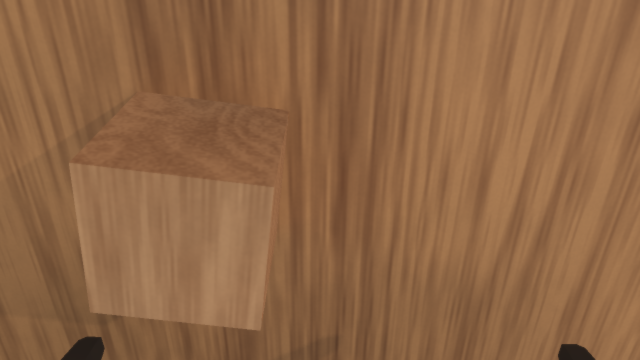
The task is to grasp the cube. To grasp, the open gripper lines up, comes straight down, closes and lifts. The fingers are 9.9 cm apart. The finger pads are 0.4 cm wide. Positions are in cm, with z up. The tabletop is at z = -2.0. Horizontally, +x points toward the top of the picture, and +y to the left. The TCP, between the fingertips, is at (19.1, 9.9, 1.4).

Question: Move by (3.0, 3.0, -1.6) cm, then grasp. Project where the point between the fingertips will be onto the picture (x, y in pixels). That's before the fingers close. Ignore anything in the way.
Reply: (190, 185)

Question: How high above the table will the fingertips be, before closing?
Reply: 1.7 cm

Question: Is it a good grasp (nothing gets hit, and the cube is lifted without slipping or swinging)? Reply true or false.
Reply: true
